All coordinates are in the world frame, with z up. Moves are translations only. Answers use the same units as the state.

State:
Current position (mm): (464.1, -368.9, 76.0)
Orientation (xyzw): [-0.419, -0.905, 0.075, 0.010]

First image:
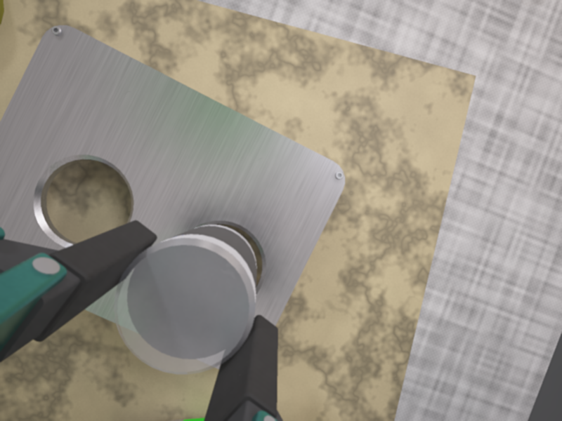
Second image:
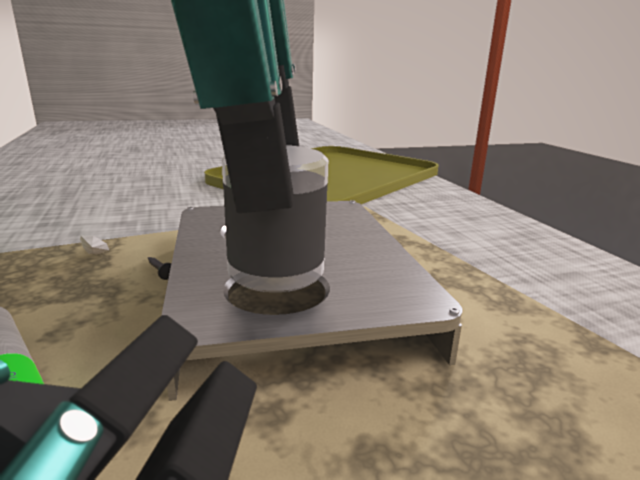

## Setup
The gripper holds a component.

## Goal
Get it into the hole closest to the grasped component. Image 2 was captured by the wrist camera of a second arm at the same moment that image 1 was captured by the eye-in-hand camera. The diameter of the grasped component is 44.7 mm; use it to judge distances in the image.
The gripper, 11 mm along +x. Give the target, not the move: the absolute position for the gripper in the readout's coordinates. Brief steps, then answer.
Now at (464.1, -368.9, 76.0)
Move by (11.0, 0.0, 0.0)
x: 464.1 + 11.0 = 475.1
y: -368.9 + 0.0 = -368.9
z: 76.0 + 0.0 = 76.0
So: (475.1, -368.9, 76.0)
